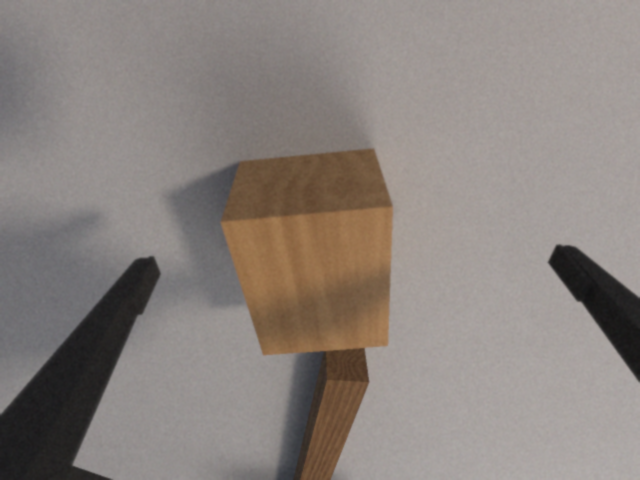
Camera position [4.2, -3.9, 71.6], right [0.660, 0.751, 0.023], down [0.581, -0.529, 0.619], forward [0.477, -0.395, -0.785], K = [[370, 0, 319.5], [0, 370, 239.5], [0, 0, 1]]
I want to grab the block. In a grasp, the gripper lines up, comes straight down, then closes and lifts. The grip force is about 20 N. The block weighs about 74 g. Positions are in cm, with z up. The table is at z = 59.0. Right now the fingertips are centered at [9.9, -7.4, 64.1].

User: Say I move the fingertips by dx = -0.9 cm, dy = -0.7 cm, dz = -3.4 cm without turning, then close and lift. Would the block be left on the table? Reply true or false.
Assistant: false

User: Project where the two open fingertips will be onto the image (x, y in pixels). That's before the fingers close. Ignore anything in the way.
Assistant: [156, 191] and [469, 183]

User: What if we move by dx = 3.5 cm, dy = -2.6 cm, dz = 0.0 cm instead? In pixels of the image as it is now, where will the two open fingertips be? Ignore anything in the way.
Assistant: [202, 358] and [511, 349]

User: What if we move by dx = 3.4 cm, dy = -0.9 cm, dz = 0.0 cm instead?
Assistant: [232, 336] and [560, 326]

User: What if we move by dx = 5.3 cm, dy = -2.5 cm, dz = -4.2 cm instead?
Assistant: [257, 293] and [490, 286]

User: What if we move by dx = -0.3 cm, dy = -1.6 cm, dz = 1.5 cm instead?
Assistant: [94, 329] and [515, 317]

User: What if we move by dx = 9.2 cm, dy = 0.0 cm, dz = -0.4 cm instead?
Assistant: [363, 386] and [630, 378]

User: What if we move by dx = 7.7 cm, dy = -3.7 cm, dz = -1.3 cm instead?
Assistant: [271, 383] and [513, 376]

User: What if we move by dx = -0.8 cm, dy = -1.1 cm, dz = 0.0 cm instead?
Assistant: [109, 269] and [499, 257]

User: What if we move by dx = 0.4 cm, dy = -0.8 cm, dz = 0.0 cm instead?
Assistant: [155, 285] and [529, 274]
